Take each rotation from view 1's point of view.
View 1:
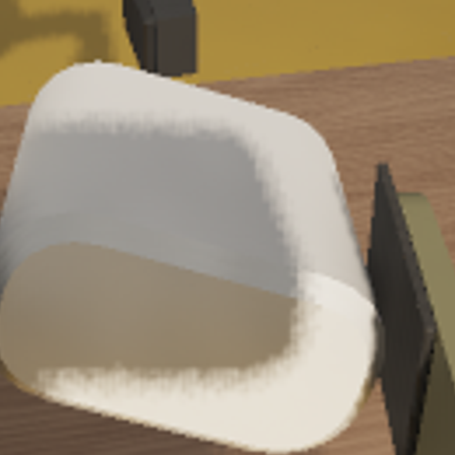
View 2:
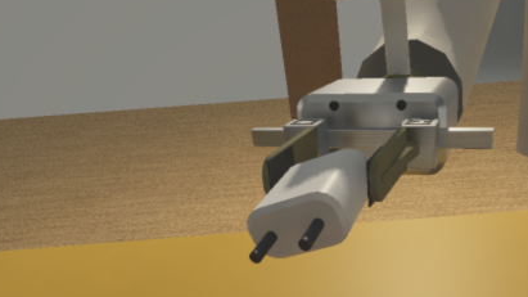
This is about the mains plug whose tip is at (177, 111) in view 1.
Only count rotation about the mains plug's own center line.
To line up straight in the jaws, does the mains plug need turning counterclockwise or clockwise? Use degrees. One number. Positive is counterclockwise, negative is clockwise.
18
